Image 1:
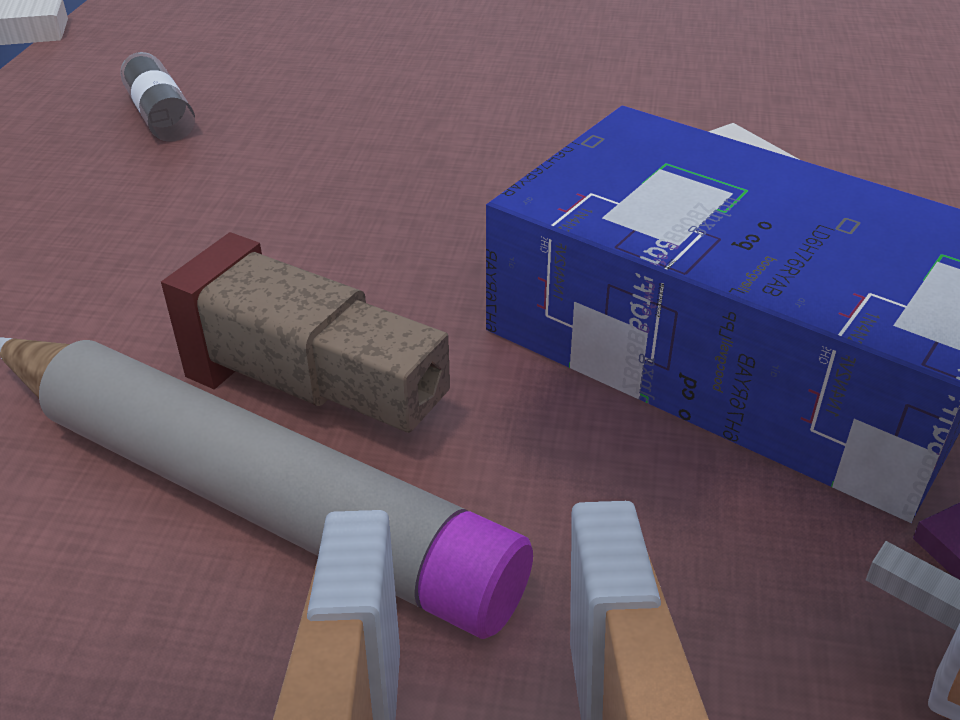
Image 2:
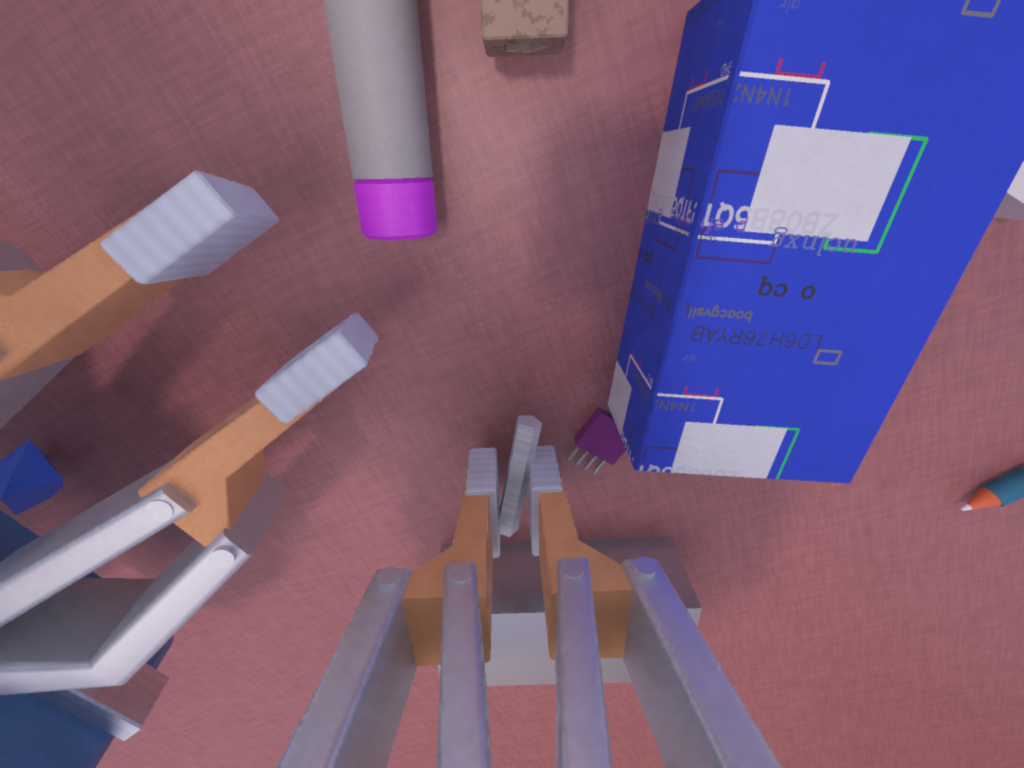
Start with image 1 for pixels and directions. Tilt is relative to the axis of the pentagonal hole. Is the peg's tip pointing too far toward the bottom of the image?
No
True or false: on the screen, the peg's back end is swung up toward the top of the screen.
False
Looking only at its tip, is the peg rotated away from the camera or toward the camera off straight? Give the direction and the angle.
Away from the camera, 8°
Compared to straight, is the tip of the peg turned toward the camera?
No
